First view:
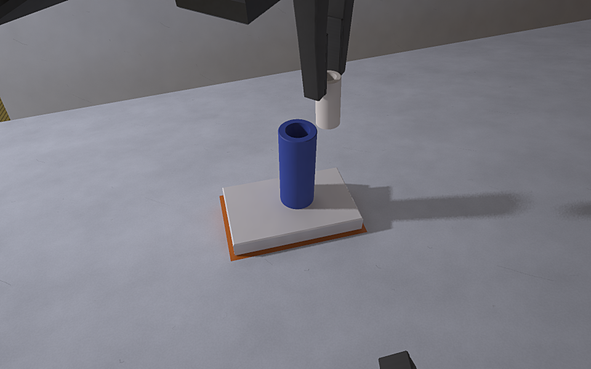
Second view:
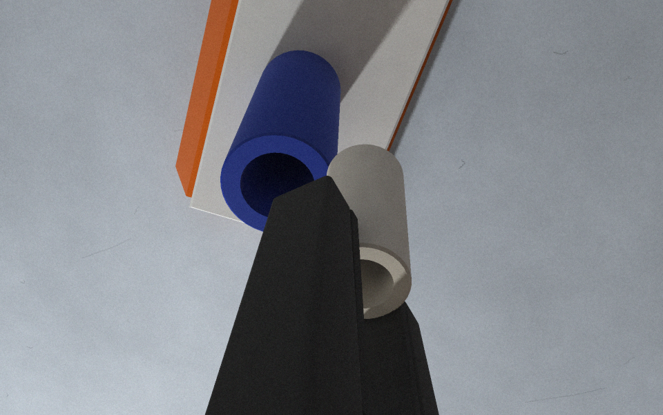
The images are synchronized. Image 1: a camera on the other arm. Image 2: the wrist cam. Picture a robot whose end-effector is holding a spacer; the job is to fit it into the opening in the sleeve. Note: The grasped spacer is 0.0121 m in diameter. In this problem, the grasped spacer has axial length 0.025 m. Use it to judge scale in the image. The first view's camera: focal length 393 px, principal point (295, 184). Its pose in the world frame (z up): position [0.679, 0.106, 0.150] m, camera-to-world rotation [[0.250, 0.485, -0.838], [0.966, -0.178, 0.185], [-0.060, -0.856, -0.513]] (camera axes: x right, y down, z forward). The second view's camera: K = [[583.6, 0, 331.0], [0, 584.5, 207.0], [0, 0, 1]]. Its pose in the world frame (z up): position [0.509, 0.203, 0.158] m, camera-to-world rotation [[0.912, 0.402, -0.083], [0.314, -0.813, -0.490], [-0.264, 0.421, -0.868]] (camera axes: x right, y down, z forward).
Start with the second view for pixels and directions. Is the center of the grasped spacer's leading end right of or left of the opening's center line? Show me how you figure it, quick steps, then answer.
Leading end at (364, 178), opening at (277, 186)
Gap along the axis ≈ 11.3 mm
Pushed straight in, it lands at (363, 148)
Its miss has a component of 81.3 px right
Scale that way ≈ 5.64 px/mm
Offset = 81.3 / 5.64 = 14.4 mm
=> right
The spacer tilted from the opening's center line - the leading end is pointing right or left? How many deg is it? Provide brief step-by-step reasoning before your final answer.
Leading end at (364, 178)
20 mm back along its center line: (362, 257)
If it were straight, that would be at (367, 251)
The difference has a component of 4.2 px left
At about 7.8 px/mm, that's 4.2 / 7.8 = 0.5 mm
Its back end leans asin(0.5 / 20) = 1° that way, so its leading end points right
=> right, 1 deg
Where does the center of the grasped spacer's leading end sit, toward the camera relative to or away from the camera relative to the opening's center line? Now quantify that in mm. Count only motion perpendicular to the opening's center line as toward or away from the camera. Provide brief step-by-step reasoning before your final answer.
The second view: leading end at (364, 178), opening at (277, 186)
The first view: leading end at (327, 122), opening at (297, 130)
Let g be the gap along the axis, d the offset away from the second view's camera, and s the offset to the right in the second view
s ≈ 14.4 mm
In the second view it looks -4.4 mm out along the axis: 0.49 g + 0.86 d - 0.12 s = -4.4
In the first view it looks 4.0 mm out along the axis: 0.8 g - 0.28 d - 0.53 s = 4.0
Solving: g = 11.2 mm, d = -9.5 mm
=> toward, 9.5 mm
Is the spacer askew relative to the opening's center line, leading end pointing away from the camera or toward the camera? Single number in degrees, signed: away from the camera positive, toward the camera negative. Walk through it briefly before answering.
Leading end at (364, 178)
20 mm back along its center line: (362, 257)
If it were straight, that would be at (367, 251)
The difference has a component of 6.8 px away from the camera
At about 6.47 px/mm, that's 6.8 / 6.47 = 1.1 mm
Its back end leans asin(1.1 / 20) = 3° that way, so its leading end points toward the camera
=> -3
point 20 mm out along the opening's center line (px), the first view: (297, 97)
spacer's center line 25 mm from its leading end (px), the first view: (328, 77)
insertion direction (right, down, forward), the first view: [0.00, 0.71, 0.70]
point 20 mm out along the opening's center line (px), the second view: (263, 249)
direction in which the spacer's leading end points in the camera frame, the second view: [0.06, -0.55, 0.83]
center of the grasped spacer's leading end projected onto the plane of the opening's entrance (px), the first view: (326, 140)
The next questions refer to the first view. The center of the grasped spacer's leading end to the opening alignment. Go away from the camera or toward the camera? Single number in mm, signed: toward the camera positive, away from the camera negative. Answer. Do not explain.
-7.7
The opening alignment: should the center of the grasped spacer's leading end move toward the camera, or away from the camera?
away
